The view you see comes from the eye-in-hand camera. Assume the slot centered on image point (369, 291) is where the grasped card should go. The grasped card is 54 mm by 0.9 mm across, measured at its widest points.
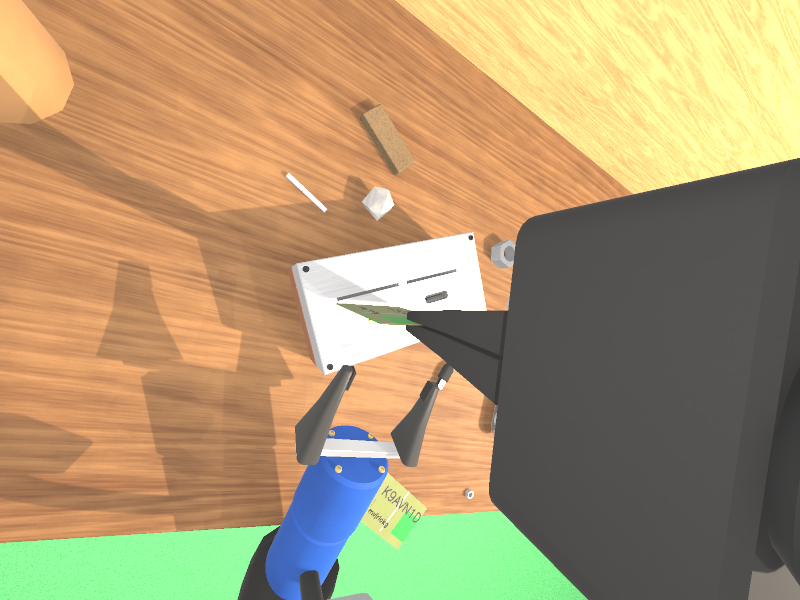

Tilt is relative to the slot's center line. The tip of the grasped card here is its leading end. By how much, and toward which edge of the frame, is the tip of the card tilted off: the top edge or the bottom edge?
5° toward the top edge
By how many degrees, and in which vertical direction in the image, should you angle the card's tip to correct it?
5° down
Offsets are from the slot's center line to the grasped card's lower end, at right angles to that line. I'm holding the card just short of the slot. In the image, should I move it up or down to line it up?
up
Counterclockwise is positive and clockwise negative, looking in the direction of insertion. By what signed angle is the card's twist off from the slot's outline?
-17°
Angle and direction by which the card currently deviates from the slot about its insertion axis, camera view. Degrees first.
17° clockwise
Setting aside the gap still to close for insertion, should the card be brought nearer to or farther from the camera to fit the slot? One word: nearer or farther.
farther
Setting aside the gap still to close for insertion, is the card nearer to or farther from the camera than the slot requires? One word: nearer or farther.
nearer
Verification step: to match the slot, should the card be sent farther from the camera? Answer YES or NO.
YES
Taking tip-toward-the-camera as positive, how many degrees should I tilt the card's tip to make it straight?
-2 degrees
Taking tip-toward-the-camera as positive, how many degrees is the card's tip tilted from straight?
2 degrees
